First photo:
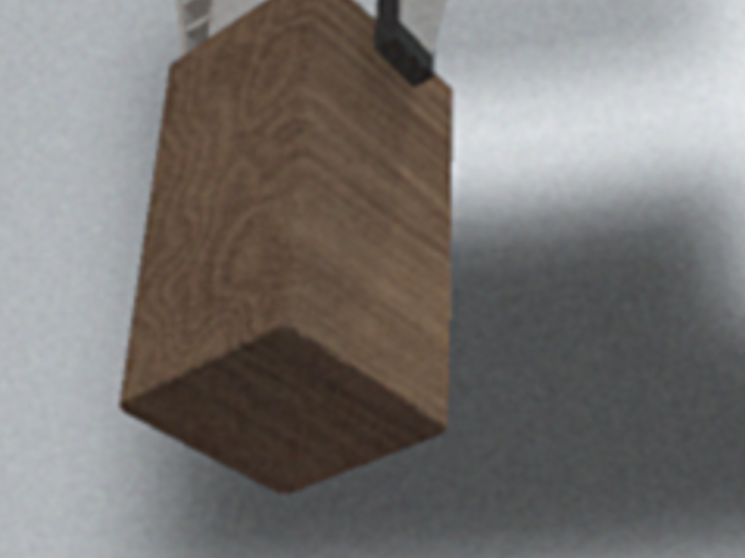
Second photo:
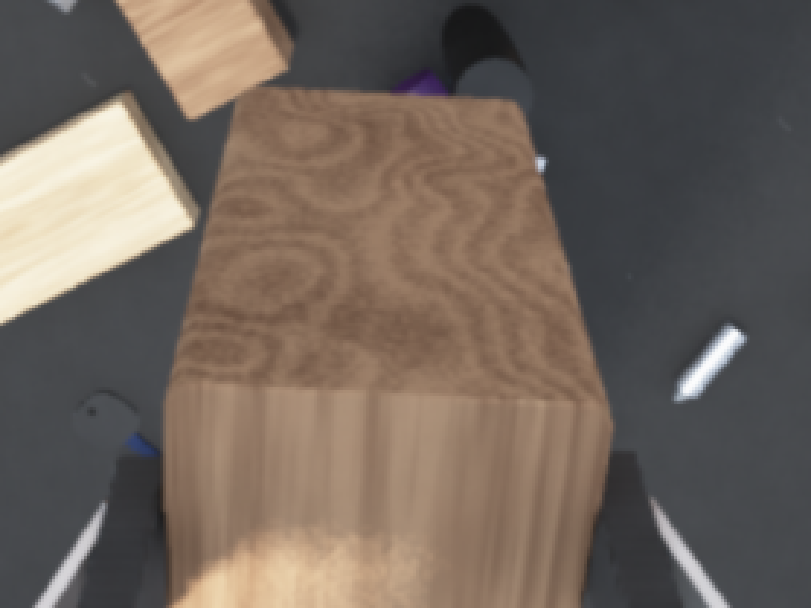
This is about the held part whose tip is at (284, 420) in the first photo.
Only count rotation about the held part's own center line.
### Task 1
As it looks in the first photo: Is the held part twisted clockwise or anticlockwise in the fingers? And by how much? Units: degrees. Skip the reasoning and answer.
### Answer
4.2 degrees anticlockwise
